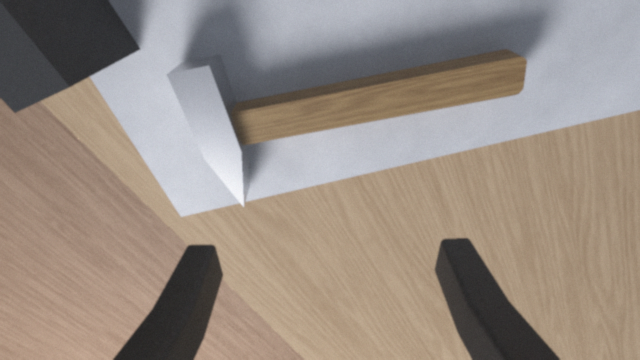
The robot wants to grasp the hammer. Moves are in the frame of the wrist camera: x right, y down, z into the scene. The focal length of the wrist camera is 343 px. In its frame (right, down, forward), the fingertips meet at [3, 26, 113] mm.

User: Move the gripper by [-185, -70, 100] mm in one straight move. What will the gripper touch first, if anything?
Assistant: Nothing

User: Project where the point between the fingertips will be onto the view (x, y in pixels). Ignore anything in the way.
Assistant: [26, 109]

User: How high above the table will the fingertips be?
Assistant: 38 mm
